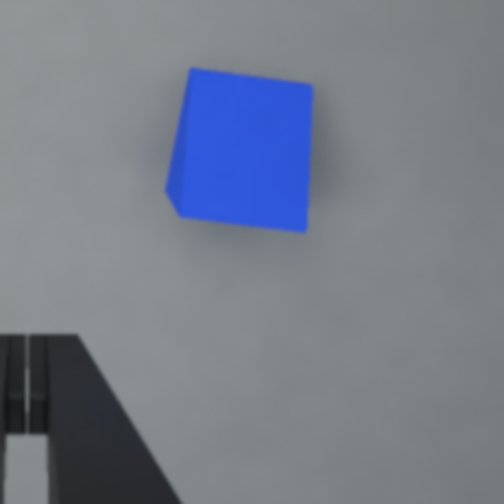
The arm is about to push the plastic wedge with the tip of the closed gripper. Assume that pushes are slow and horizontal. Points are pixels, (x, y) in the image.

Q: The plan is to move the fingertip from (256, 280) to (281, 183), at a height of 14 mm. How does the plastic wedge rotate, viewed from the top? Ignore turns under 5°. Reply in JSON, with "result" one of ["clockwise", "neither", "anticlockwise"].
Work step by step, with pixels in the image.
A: In the image, it goes mostly up.
The center of mass is at (239, 162). Projected to the push's height, it's at (244, 167).
The push's line passes right of the center of mass.
Pushing up, right of the center of mass, turns it counterclockwise.
Answer: {"result": "anticlockwise"}
